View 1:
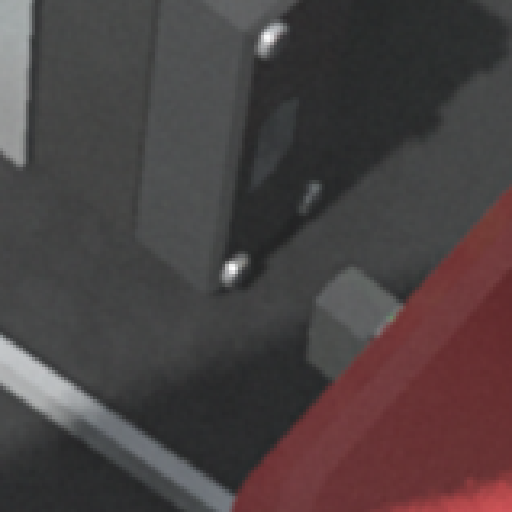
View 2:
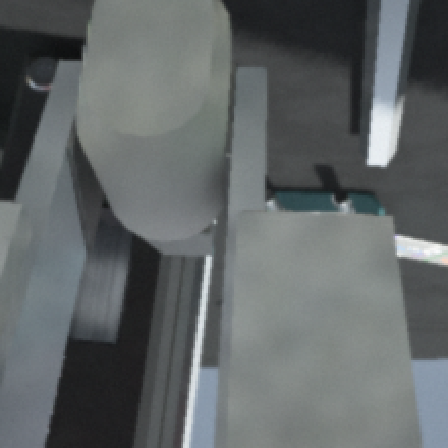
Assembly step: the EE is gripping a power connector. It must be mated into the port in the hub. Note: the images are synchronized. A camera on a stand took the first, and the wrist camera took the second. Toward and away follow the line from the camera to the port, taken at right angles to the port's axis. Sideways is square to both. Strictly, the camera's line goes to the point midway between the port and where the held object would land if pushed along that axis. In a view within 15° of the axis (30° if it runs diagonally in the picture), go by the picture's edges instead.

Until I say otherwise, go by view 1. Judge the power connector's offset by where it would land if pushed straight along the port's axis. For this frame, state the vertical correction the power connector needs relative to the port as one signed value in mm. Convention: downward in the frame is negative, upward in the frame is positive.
+18.1 mm
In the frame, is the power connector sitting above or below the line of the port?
Below
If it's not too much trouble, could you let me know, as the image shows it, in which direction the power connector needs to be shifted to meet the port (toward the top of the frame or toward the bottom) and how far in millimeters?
Toward the top of the frame, 18.1 mm
